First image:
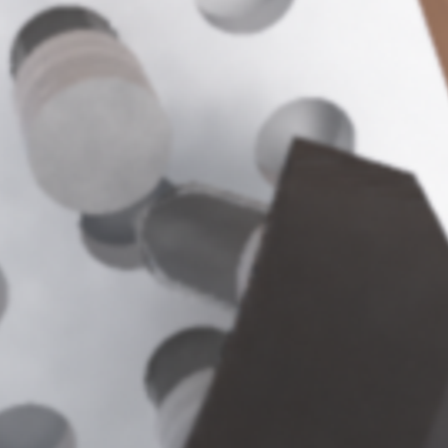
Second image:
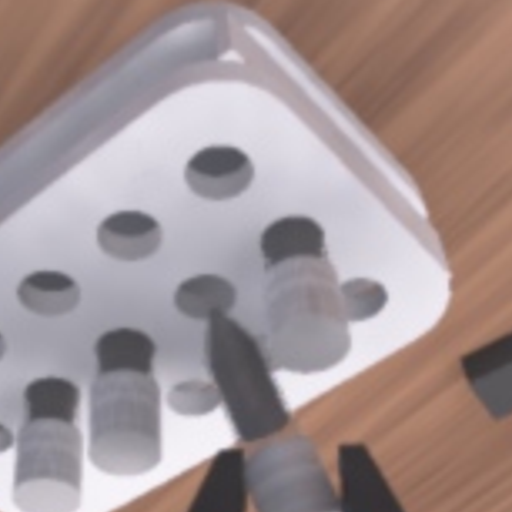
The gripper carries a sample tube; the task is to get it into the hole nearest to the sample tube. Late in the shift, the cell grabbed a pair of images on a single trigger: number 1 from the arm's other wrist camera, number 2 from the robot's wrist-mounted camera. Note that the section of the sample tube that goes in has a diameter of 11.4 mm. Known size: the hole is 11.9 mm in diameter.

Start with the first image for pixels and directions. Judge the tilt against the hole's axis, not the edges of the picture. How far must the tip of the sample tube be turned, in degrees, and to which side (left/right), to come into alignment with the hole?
21 degrees, right
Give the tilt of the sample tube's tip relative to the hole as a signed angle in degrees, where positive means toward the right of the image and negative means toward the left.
-21°
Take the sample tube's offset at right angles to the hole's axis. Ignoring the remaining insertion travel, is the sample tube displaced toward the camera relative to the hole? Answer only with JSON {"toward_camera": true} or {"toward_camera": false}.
{"toward_camera": true}
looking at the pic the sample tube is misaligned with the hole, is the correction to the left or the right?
to the left
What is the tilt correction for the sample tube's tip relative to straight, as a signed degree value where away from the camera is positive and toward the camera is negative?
-5°
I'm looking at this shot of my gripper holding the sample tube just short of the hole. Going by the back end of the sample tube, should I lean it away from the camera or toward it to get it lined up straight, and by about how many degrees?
Away from the camera, 5°
